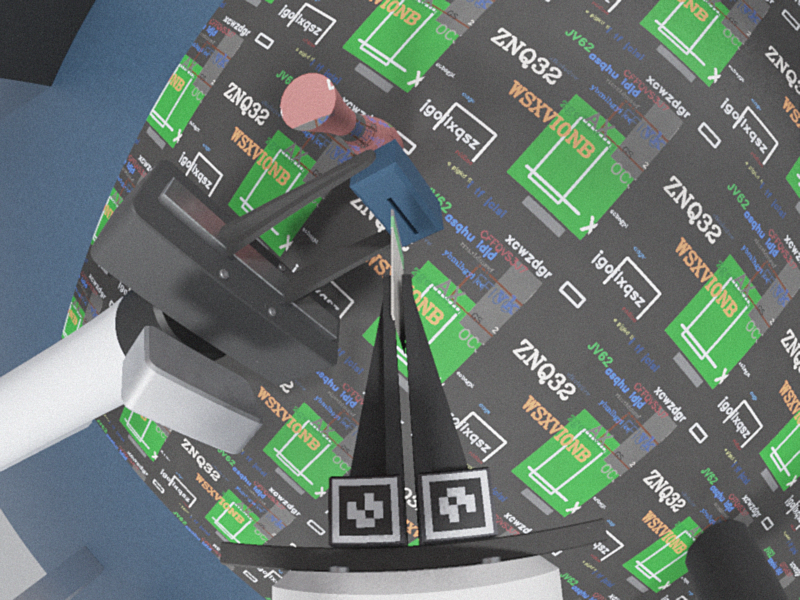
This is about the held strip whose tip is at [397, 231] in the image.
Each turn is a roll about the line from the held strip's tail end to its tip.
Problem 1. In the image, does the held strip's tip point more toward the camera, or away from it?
away
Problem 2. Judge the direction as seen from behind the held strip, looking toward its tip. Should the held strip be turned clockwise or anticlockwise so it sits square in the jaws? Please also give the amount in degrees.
8° clockwise
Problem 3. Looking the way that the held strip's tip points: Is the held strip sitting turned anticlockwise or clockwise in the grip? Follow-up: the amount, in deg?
8° anticlockwise
